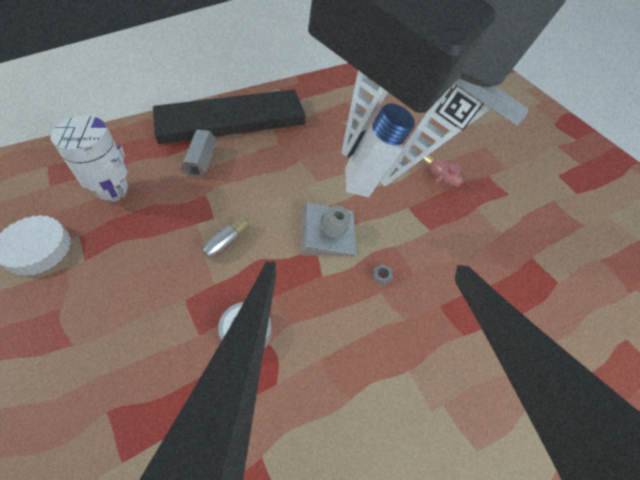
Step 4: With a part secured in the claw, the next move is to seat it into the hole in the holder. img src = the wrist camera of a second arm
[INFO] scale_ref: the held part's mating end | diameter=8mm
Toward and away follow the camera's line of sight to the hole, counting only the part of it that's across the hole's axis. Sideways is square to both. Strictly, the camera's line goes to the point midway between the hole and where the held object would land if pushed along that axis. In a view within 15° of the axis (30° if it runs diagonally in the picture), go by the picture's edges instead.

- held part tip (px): (350, 191)
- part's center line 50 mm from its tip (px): (384, 138)
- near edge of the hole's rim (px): (337, 218)
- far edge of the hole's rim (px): (341, 211)
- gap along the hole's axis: 27.6 mm
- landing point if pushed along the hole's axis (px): (337, 215)
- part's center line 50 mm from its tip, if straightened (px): (381, 137)

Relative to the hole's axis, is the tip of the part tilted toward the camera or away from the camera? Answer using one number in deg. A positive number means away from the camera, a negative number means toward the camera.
0

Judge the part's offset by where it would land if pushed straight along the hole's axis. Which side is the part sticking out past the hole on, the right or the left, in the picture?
left

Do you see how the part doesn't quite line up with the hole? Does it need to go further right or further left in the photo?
It needs to go further right.

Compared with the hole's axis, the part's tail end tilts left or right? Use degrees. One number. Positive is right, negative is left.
2

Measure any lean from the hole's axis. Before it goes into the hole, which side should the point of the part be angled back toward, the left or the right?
It should be angled back toward the right.
